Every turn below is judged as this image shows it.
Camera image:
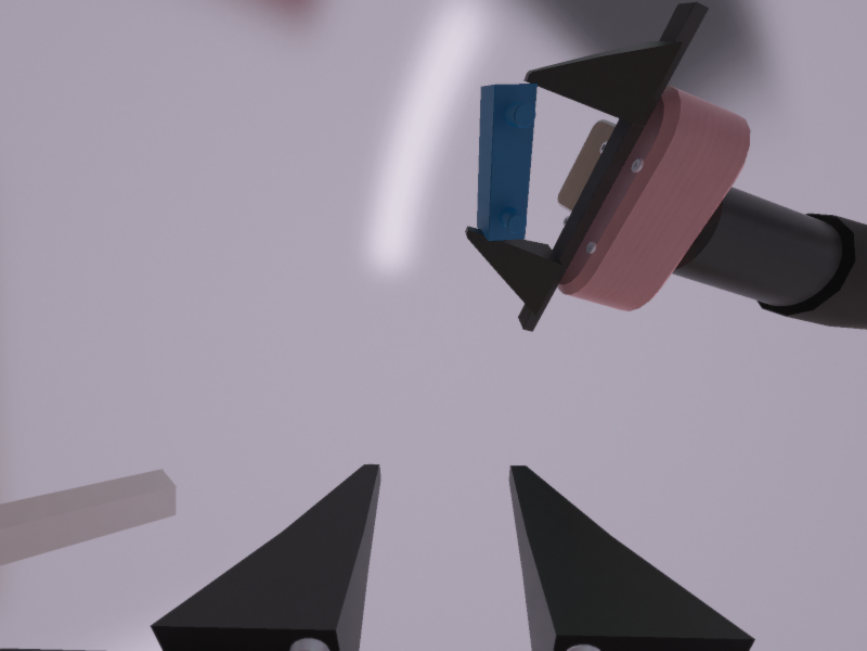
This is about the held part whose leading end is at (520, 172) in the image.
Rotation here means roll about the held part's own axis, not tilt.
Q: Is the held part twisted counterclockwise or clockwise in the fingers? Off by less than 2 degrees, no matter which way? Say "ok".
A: counterclockwise
